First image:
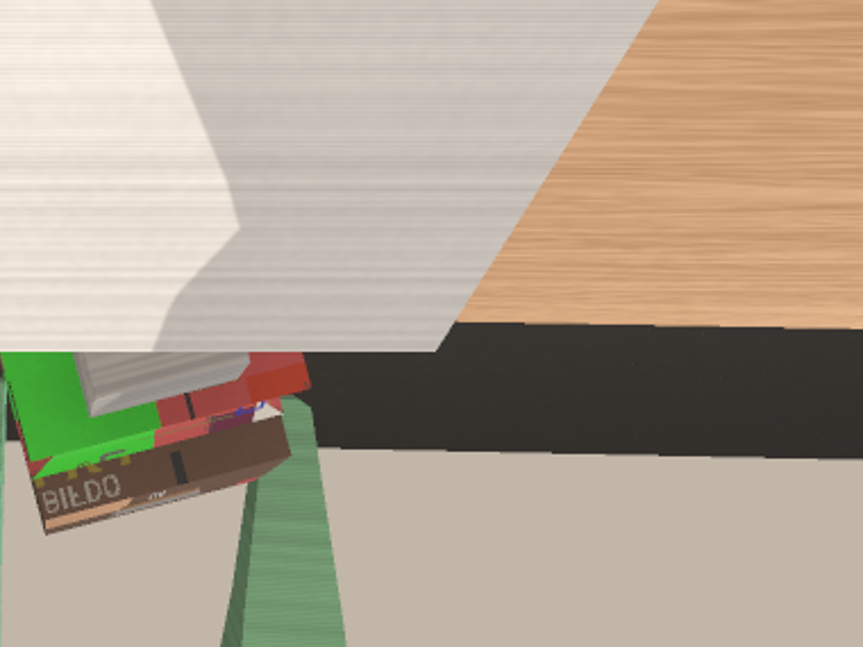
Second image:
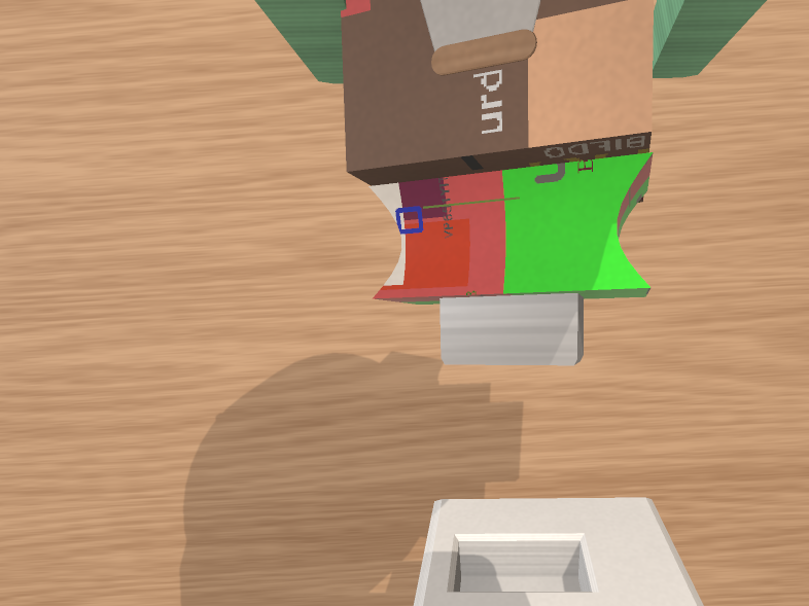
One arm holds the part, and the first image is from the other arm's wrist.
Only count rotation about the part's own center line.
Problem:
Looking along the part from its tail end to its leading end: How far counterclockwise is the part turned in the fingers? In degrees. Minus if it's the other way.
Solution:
-18.1

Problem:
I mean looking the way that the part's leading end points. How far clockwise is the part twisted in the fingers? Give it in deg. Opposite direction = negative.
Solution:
18.1

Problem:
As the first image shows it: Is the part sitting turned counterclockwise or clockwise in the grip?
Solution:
Counterclockwise

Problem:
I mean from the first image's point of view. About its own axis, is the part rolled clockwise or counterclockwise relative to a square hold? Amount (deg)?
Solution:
Counterclockwise, 18.1°
